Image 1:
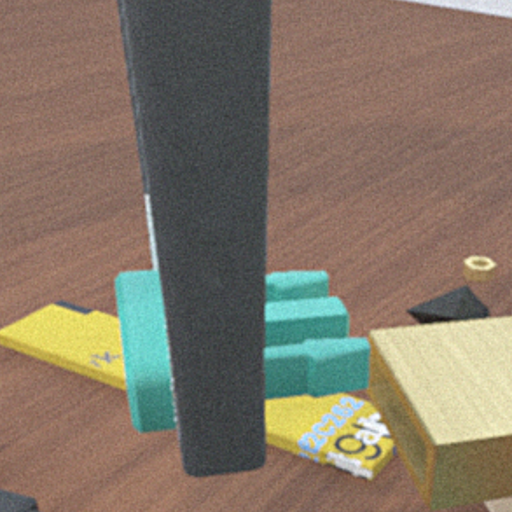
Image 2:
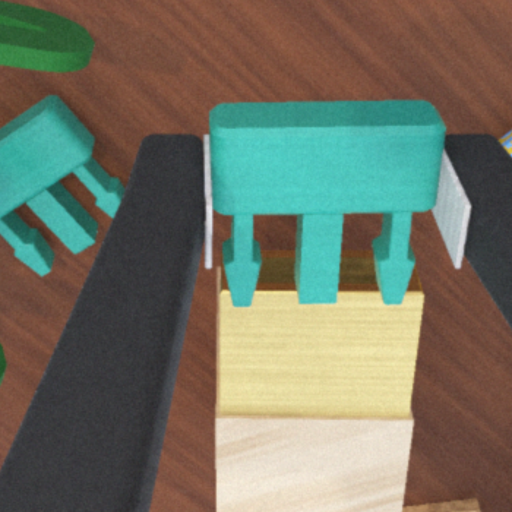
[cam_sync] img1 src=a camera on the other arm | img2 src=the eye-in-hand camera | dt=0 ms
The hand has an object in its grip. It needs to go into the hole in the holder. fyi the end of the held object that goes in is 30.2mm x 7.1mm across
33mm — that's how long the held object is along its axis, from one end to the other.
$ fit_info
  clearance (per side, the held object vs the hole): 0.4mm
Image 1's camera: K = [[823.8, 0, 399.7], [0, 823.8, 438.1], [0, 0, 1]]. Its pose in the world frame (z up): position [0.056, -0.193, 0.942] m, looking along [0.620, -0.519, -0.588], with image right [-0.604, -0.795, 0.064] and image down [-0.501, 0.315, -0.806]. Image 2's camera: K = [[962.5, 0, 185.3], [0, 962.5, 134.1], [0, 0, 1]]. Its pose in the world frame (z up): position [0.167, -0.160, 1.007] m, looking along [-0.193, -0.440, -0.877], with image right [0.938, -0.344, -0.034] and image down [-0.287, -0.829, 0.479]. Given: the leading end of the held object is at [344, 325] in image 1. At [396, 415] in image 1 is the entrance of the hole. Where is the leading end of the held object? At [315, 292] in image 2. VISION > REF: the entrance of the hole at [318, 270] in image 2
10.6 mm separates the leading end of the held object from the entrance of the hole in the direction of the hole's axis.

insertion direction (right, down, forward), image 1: [0.95, -0.13, 0.29]

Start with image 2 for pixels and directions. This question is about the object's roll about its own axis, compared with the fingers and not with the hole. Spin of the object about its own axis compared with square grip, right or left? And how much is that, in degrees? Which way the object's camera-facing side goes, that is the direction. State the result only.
0°

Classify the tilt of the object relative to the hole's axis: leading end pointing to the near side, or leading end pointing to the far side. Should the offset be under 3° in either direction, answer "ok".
ok
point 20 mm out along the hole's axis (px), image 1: [283, 429]
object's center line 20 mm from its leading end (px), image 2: [321, 188]
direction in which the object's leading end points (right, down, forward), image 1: [0.95, -0.13, 0.29]
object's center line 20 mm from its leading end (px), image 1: [213, 338]
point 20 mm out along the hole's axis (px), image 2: [324, 178]
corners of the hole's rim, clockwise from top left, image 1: [372, 351], [427, 448], [423, 487], [370, 387]

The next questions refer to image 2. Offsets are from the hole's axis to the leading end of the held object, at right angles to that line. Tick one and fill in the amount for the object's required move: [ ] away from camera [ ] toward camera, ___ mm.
Away from camera, 20.5 mm
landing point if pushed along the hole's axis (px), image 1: [409, 319]
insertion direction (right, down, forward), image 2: [0.02, 0.88, 0.48]
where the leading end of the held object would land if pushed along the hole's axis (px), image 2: [312, 342]
